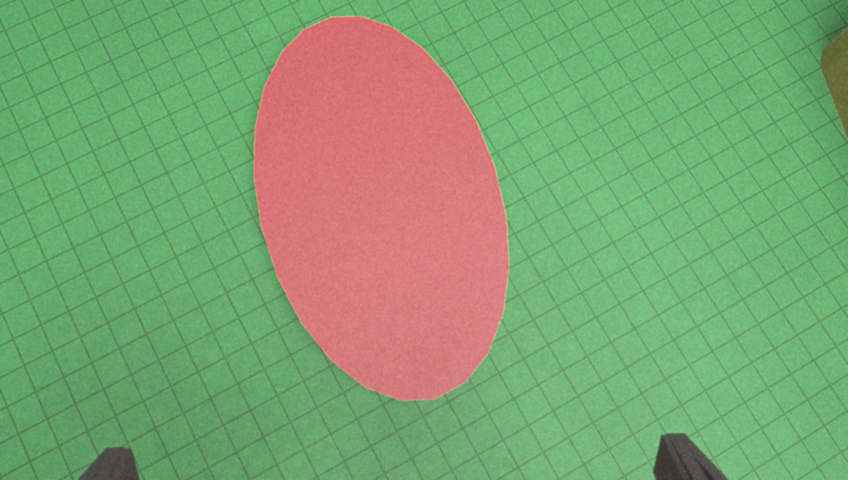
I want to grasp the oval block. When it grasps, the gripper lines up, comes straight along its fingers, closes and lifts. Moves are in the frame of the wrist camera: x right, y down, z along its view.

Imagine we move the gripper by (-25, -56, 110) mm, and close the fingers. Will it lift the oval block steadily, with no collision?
No.

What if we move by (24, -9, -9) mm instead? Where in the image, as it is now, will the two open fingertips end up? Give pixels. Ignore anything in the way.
(243, 436) and (795, 423)

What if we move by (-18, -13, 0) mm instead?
(51, 400) and (572, 389)

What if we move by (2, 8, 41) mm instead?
(212, 444) and (612, 434)

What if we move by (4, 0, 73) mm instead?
(250, 388) and (591, 380)

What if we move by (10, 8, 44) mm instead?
(245, 442) and (638, 432)
